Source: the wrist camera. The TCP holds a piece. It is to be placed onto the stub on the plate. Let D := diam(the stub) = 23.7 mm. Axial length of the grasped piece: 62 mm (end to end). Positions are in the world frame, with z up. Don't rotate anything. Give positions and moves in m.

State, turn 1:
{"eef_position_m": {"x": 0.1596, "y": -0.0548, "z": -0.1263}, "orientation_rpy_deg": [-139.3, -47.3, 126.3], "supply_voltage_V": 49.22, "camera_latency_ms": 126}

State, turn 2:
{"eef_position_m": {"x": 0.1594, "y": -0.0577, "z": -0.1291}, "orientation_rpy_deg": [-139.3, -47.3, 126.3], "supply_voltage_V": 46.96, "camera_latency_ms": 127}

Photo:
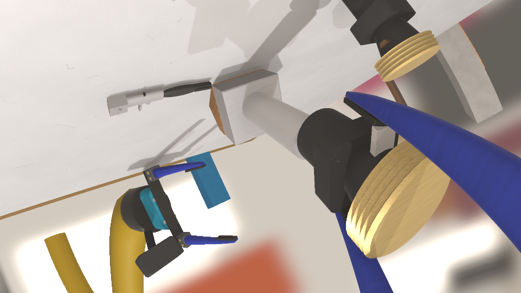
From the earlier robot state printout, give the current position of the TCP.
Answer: {"x": 0.1594, "y": -0.0577, "z": -0.1291}
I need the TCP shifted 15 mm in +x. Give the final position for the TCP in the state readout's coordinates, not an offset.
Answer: {"x": 0.1744, "y": -0.0577, "z": -0.1291}
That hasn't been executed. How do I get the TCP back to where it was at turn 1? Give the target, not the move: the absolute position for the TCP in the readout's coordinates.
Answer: {"x": 0.1596, "y": -0.0548, "z": -0.1263}
